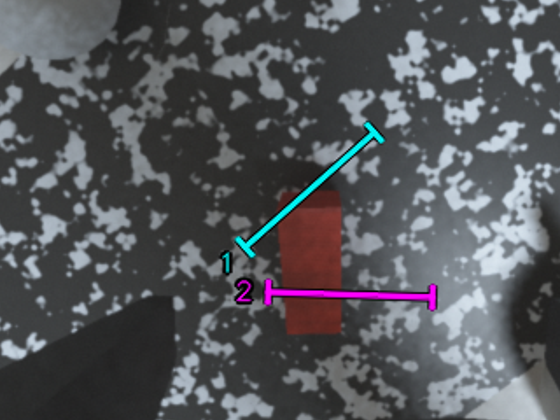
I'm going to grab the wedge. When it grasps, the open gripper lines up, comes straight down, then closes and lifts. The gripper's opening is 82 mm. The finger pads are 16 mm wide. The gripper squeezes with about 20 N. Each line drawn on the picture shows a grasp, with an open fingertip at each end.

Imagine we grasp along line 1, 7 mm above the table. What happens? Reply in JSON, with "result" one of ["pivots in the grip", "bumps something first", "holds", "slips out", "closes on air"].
{"result": "slips out"}
